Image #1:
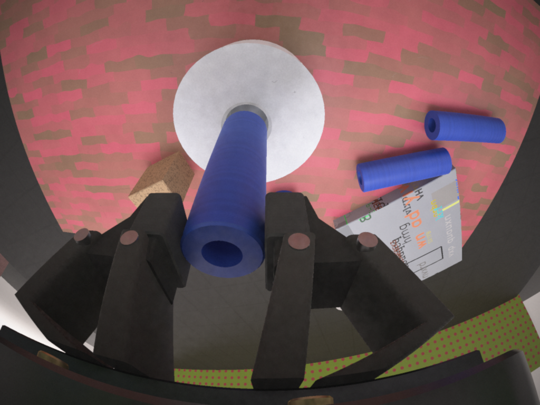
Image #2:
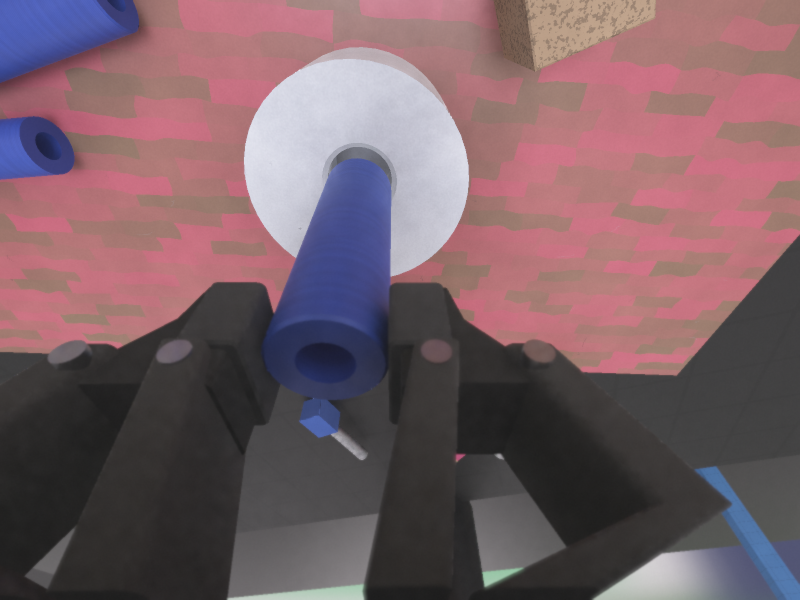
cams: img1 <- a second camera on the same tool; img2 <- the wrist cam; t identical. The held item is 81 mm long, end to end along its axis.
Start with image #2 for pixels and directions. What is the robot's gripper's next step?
It's lined up and straight, so push it straight in.

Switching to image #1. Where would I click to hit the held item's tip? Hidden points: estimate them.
[244, 131]

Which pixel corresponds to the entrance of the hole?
[246, 126]

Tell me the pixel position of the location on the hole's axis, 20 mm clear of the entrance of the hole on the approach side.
[243, 141]

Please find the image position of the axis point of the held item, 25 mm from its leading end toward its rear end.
[239, 154]

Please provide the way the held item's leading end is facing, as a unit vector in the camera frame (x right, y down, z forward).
[-0.01, -0.64, 0.77]

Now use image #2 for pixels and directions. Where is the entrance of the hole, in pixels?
[359, 182]

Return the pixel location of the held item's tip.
[358, 191]

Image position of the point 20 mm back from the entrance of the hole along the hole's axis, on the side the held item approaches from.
[355, 204]

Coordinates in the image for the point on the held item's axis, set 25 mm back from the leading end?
[352, 223]

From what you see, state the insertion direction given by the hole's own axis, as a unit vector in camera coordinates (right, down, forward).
[-0.01, -0.63, 0.77]

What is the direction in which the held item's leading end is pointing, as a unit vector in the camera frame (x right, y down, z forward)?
[-0.01, -0.63, 0.78]

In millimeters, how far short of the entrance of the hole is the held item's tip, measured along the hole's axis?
8.7 mm

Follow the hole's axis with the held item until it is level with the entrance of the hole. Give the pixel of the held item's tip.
[360, 182]

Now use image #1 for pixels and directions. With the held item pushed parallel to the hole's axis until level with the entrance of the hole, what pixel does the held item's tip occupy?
[245, 125]

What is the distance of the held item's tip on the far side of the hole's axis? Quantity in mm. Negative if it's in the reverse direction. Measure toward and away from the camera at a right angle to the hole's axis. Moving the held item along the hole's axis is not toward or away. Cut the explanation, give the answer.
-0.2

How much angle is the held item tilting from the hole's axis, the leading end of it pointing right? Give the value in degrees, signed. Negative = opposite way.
0.0

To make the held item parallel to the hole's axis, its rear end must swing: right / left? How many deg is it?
0.0°
